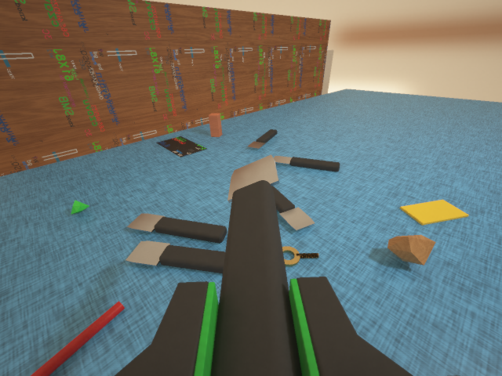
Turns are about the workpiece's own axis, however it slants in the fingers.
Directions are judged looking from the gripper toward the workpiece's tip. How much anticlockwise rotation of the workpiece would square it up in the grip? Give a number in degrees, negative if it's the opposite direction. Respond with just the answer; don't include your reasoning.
-24
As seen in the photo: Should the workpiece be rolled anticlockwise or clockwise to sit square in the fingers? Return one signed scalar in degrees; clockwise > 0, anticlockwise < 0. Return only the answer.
24
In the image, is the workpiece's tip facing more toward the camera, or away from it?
away
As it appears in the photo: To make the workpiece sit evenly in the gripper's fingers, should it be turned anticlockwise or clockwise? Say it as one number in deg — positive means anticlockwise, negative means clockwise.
-24
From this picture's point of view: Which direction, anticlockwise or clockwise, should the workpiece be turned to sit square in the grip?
clockwise
